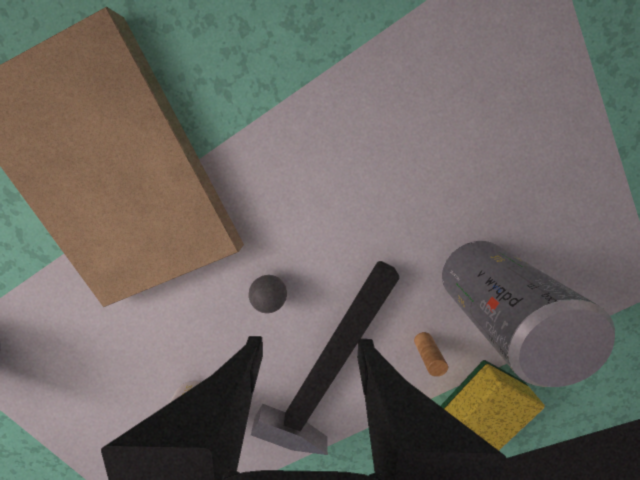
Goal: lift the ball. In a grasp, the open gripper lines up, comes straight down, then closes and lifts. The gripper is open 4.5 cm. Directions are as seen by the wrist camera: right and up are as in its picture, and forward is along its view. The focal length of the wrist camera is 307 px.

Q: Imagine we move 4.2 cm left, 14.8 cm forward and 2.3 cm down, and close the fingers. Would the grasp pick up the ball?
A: No

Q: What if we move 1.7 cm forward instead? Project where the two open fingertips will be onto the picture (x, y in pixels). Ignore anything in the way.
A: (269, 334) and (353, 336)

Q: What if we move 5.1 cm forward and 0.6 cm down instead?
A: (277, 327) and (348, 329)

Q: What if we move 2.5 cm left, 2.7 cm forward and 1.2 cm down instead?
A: (227, 350) and (307, 352)

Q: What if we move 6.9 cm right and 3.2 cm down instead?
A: (407, 413) and (501, 415)

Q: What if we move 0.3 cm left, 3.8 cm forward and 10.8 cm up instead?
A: (269, 143) and (344, 145)

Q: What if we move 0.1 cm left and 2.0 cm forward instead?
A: (268, 333) and (351, 335)

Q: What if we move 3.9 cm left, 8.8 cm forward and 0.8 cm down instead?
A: (233, 316) and (293, 317)

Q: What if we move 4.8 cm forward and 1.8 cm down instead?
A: (277, 349) and (349, 350)
